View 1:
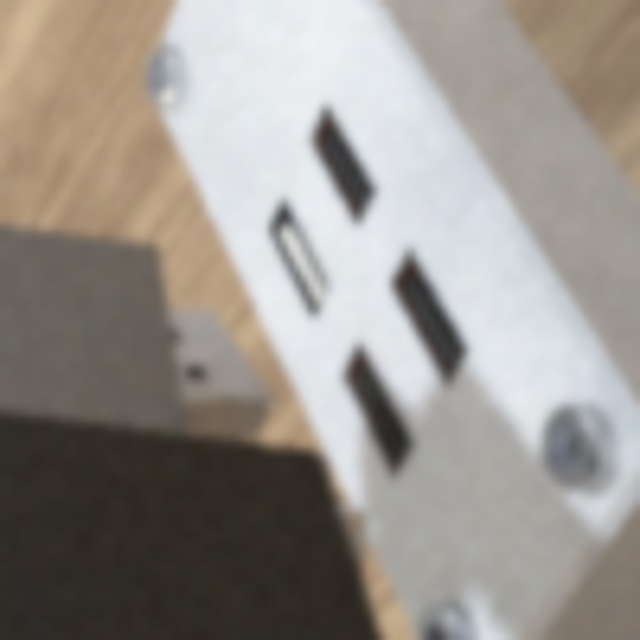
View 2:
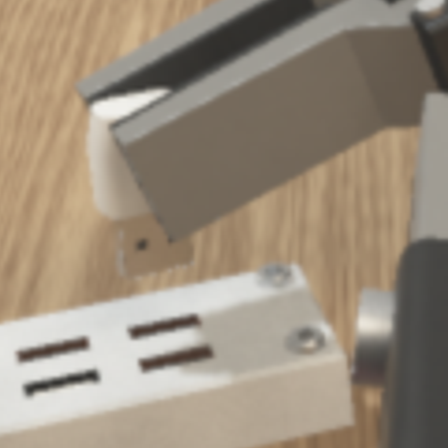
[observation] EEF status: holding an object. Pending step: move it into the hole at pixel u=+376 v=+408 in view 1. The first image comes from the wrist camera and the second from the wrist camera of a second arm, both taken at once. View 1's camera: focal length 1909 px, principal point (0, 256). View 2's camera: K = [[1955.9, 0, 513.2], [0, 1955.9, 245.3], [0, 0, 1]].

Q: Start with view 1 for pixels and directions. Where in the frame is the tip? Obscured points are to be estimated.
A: (236, 373)
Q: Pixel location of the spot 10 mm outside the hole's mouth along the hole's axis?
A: (274, 411)
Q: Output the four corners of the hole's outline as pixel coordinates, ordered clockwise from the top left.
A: (359, 337), (415, 444), (394, 481), (340, 374)
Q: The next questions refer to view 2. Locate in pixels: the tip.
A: (156, 267)
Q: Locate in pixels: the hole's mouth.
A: (176, 358)
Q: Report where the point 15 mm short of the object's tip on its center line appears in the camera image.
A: (147, 184)
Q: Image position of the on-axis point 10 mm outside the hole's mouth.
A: (167, 306)
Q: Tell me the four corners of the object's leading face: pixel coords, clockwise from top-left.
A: (116, 270), (186, 253), (195, 264), (125, 281)
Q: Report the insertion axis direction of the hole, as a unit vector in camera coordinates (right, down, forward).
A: [0.05, 0.88, 0.47]
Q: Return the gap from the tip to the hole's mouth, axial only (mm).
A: 15
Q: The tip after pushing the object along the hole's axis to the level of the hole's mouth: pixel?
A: (169, 345)
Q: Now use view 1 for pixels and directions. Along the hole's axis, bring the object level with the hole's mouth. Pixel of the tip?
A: (394, 368)
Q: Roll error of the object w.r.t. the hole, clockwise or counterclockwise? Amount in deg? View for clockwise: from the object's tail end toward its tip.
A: 10° counterclockwise
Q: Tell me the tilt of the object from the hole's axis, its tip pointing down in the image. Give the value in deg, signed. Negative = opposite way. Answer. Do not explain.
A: -1
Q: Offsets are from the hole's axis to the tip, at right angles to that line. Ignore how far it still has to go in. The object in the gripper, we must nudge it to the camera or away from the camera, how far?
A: Away from the camera, 3 mm.
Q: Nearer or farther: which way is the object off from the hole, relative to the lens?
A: Nearer
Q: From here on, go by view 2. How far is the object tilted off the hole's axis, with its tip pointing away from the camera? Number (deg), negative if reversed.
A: -1
